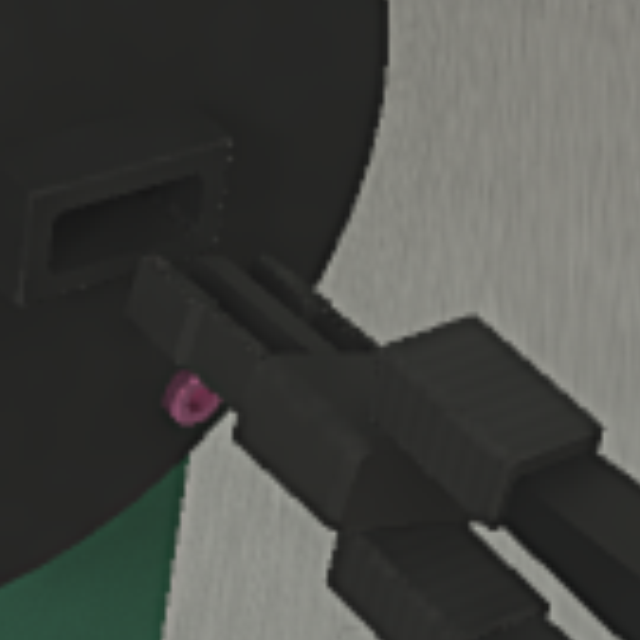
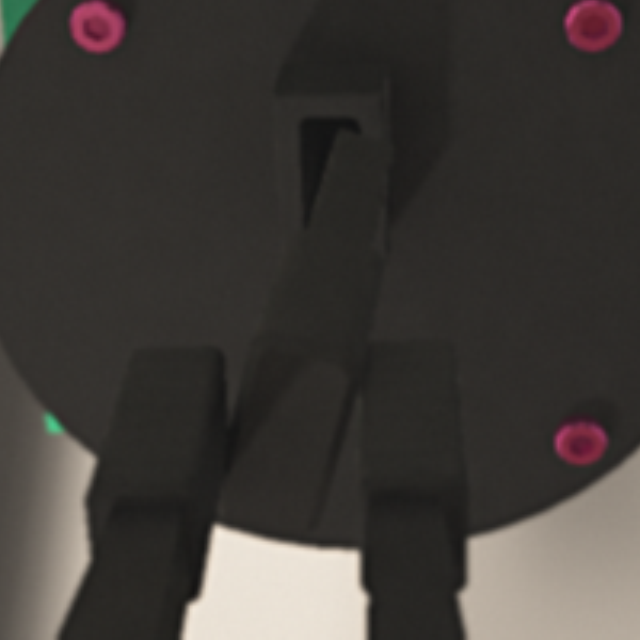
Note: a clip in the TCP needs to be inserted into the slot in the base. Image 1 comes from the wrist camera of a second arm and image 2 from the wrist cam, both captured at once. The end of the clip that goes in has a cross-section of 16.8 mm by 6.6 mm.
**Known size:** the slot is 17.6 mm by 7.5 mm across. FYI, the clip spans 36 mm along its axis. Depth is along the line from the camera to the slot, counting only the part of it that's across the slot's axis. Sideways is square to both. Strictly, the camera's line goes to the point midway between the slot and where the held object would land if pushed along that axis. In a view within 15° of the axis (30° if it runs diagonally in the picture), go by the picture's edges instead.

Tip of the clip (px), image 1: [196, 283]
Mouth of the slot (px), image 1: [127, 223]
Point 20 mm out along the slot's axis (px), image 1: [249, 337]
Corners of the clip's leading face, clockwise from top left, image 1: [143, 252], [268, 253], [248, 313], [123, 314]
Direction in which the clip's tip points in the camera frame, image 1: [-0.44, -0.42, 0.80]
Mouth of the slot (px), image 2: [331, 183]
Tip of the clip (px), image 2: [352, 192]
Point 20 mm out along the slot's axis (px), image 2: [313, 287]
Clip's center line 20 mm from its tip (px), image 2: [319, 311]
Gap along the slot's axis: 8 mm
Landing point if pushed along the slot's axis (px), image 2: [357, 157]
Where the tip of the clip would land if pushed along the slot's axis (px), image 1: [152, 242]
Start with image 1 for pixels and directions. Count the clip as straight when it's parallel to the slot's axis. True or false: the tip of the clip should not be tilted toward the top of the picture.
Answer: False
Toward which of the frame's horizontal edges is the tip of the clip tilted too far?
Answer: Toward the bottom edge
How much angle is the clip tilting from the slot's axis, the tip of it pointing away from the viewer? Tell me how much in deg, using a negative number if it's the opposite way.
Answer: 4.8
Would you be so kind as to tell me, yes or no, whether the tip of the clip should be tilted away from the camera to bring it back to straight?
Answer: No
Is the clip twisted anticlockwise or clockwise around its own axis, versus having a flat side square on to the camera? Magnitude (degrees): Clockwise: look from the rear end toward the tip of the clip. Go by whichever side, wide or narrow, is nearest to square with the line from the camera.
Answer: 31.3 deg anticlockwise
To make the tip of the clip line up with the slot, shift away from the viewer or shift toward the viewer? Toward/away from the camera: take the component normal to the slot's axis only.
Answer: Toward
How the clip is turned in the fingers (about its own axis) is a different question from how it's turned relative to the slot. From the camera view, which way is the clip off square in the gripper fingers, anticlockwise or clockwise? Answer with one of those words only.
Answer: clockwise
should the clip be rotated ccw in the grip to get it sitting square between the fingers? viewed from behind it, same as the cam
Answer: yes
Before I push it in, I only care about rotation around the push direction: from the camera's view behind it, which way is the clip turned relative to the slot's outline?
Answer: Clockwise
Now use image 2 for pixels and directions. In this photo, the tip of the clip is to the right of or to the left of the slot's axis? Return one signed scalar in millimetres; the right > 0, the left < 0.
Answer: 3
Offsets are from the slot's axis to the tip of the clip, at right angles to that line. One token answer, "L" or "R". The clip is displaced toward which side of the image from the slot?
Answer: R
